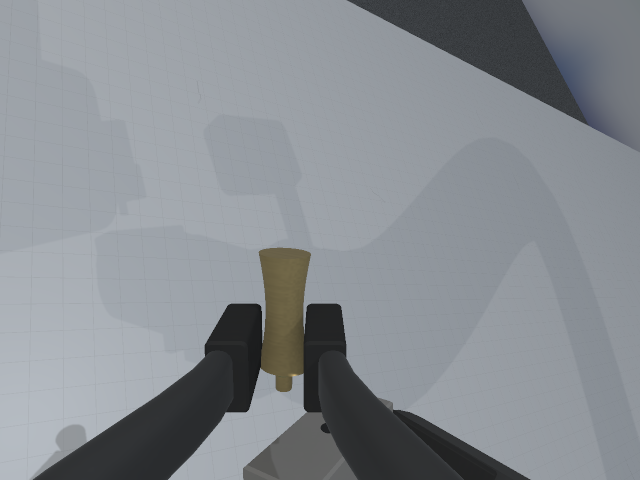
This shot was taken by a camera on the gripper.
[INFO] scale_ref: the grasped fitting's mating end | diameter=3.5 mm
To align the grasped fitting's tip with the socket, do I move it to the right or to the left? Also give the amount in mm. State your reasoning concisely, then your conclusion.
Tip at [283, 388], socket at [330, 427]
Gap along the axis ≈ 7.3 mm
Pushed straight in, it lands at [284, 419]
Its miss has a component of 45.7 px to the left
Scale that way ≈ 4.73 px/mm
Offset = 45.7 / 4.73 = 9.7 mm
Final answer: 9.7 mm right

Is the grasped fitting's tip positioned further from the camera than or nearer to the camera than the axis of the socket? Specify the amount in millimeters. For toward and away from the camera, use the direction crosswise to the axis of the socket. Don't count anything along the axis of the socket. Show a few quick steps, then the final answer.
Tip at [283, 388], socket at [330, 427]
Gap along the axis ≈ 7.3 mm
Pushed straight in, it lands at [284, 419]
Its miss has a component of 9.1 px further from the camera
Scale that way ≈ 2.76 px/mm
Offset = 9.1 / 2.76 = 3.3 mm
Final answer: 3.3 mm further

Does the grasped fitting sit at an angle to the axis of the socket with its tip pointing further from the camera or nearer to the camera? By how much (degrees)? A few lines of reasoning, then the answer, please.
If it were straight, the grasped fitting would be seen about 61° from end-on
It's seen about 61° from end-on
Its rear end leans 61 - 61 = 0°
Final answer: 0°

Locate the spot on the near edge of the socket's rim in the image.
[330, 433]

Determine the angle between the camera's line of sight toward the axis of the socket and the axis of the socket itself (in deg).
57

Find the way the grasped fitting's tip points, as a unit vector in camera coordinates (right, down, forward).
[-0.02, 0.98, 0.20]

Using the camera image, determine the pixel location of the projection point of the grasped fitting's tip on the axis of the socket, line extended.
[330, 395]

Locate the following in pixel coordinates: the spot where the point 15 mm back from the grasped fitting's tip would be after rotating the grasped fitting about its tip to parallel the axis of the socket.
[282, 321]
